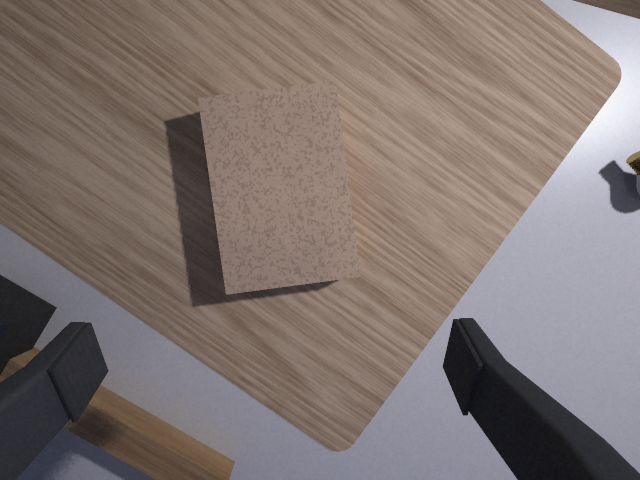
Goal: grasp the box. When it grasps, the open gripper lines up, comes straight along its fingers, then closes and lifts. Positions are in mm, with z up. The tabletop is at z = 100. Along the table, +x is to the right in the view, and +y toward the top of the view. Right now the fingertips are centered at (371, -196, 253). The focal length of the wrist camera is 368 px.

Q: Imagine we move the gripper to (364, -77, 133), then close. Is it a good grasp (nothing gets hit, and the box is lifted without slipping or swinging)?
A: No.

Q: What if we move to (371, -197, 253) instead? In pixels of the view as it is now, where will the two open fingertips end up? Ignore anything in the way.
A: (100, 351) and (447, 346)

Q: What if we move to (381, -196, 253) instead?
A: (134, 346) and (478, 342)
